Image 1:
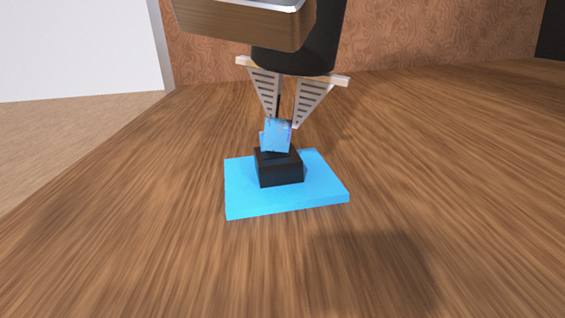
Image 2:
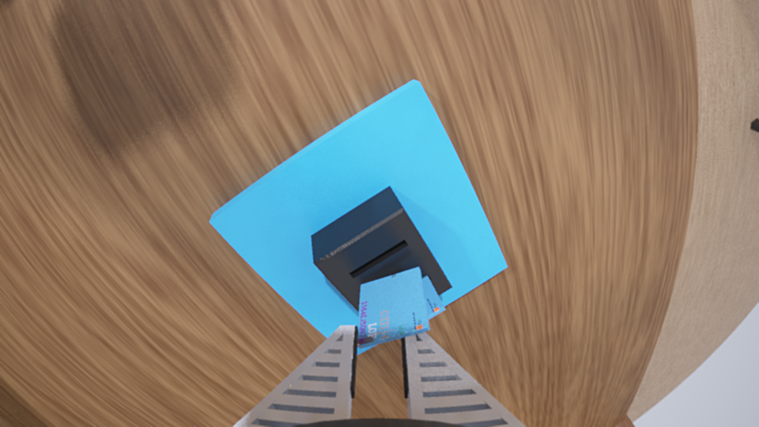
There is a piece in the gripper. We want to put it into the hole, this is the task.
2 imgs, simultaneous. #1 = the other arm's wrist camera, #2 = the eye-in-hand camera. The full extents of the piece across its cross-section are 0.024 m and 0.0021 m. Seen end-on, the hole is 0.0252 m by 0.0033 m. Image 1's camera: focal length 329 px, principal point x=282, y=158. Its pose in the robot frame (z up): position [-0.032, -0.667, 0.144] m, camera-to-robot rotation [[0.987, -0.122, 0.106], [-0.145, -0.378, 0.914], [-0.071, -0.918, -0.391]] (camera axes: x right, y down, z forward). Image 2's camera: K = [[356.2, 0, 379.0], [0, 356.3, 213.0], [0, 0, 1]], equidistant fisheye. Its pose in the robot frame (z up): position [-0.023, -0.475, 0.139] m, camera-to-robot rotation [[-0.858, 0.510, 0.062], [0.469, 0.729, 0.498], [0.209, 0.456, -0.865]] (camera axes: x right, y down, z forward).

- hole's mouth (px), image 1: x=276, y=157
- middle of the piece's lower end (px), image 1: x=275, y=151
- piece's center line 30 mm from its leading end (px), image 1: x=279, y=120
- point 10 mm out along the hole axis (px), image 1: x=276, y=147
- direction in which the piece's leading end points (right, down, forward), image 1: [-0.12, 0.88, 0.46]
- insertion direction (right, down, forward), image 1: [0.07, 0.92, 0.39]
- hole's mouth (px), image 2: x=378, y=259
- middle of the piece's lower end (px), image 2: x=390, y=277
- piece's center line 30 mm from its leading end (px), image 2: x=392, y=334
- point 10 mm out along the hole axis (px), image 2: x=384, y=275
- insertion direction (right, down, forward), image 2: [-0.21, -0.46, 0.87]
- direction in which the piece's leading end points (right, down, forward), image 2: [0.00, -0.46, 0.89]
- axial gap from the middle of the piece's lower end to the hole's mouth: 4 mm
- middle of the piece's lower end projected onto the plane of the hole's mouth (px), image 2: x=388, y=272
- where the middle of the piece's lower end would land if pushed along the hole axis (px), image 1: x=275, y=154
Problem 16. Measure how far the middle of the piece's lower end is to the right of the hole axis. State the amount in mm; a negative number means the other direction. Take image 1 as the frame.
-1
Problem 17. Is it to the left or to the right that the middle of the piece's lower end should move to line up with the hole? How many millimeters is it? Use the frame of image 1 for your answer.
right, 1 mm
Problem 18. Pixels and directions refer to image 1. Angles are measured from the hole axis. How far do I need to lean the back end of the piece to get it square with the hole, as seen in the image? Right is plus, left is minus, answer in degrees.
-11°
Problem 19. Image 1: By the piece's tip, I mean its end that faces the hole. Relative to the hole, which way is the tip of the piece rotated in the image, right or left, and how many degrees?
Left, 11 degrees
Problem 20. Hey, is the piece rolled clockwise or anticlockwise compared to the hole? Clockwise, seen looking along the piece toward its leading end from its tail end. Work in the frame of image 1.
clockwise
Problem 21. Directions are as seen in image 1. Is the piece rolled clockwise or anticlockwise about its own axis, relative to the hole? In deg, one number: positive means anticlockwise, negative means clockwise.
-9
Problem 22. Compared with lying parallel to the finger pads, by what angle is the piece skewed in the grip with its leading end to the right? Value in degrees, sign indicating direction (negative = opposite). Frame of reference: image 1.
0
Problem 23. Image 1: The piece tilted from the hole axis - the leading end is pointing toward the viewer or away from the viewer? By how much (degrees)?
away, 5°
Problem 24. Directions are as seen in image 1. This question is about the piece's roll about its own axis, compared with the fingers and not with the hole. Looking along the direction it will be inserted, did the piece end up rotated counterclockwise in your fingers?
Yes
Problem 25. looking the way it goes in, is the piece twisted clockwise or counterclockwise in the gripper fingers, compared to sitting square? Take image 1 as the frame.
counterclockwise
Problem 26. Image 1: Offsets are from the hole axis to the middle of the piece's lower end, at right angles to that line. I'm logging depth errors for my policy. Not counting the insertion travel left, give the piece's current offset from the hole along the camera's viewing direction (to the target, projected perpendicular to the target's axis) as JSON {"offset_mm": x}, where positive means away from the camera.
{"offset_mm": 8}
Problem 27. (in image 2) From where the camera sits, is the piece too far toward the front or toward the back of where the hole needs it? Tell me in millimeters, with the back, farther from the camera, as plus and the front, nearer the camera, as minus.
+8 mm
